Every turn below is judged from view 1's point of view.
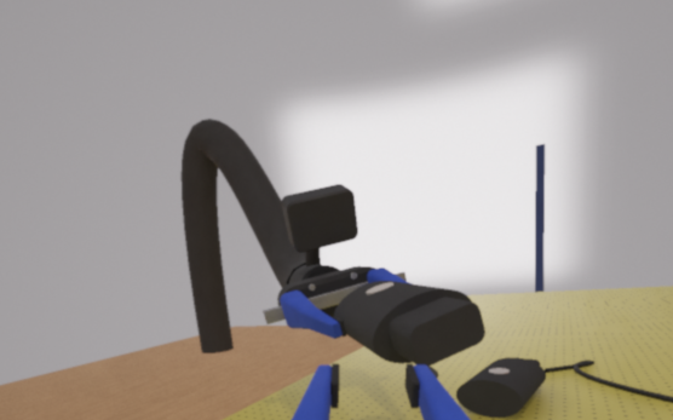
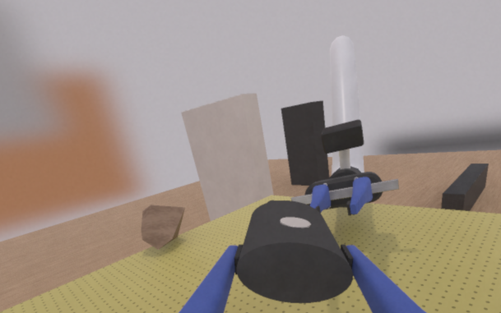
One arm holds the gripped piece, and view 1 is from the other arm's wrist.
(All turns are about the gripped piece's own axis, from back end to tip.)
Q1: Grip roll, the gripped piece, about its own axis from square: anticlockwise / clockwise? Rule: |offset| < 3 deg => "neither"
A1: anticlockwise

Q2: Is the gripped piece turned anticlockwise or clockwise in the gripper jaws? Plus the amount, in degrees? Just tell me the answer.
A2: anticlockwise, 6 deg
